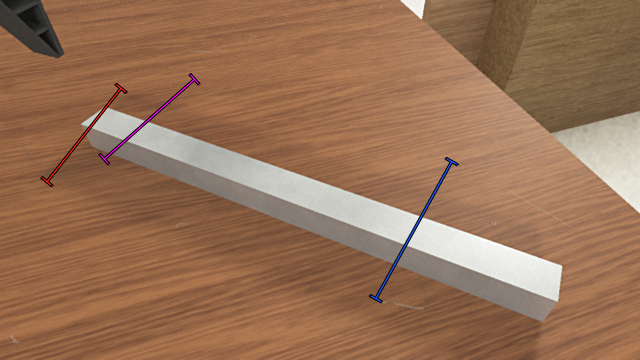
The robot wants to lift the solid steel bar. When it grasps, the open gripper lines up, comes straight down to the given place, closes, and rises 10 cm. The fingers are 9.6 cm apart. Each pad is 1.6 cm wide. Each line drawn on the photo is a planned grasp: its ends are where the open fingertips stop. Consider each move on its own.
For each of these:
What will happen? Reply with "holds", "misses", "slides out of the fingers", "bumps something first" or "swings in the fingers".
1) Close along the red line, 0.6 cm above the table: slides out of the fingers
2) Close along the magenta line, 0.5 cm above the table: swings in the fingers
